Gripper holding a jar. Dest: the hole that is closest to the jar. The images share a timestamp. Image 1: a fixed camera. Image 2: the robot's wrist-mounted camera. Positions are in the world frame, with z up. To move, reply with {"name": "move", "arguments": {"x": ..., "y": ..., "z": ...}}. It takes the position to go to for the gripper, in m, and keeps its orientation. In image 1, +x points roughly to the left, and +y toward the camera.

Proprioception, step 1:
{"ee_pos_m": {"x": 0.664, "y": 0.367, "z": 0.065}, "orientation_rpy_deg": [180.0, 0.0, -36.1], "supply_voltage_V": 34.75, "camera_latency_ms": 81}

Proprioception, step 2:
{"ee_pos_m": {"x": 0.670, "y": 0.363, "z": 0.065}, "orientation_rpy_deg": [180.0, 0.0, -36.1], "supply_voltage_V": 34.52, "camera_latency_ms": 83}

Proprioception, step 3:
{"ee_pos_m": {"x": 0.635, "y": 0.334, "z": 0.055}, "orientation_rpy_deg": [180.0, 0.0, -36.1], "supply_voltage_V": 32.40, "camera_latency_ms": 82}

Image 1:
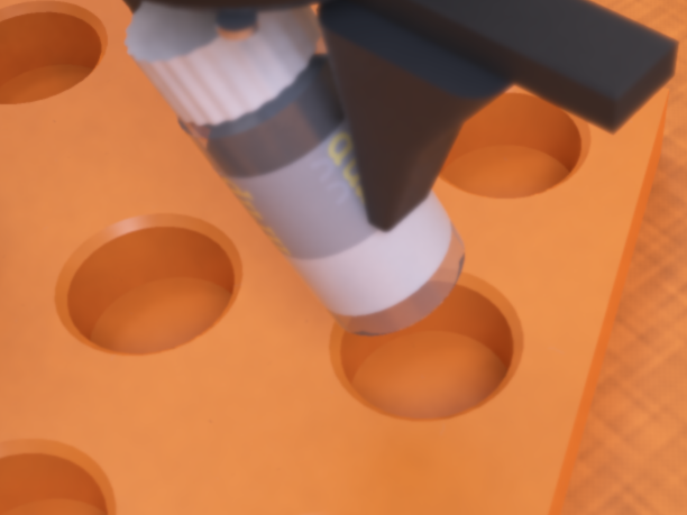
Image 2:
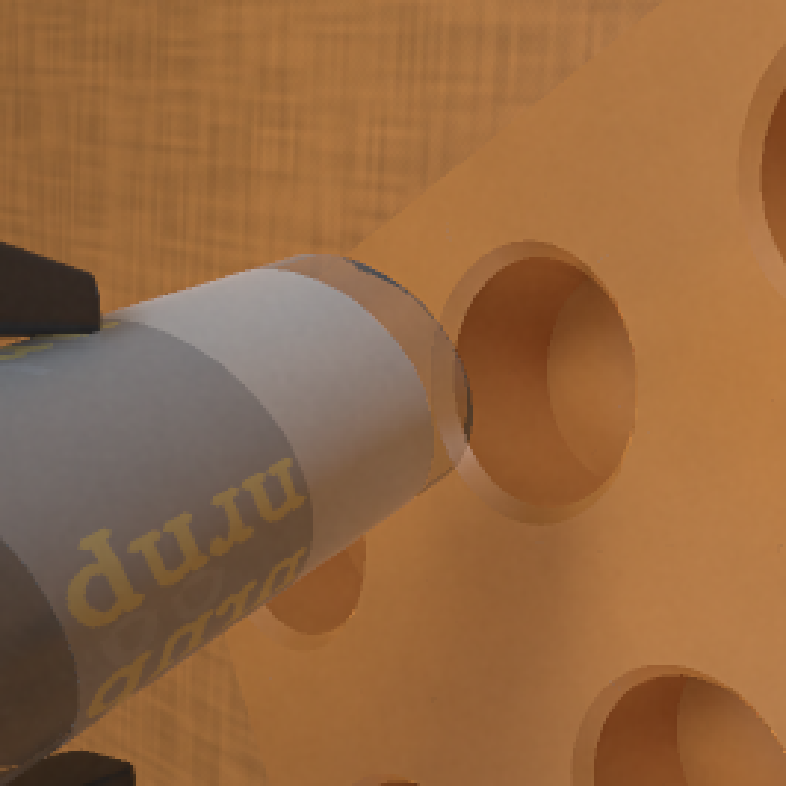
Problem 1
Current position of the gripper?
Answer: {"x": 0.635, "y": 0.334, "z": 0.055}
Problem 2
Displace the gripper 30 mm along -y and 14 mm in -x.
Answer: {"name": "move", "arguments": {"x": 0.621, "y": 0.304, "z": 0.055}}
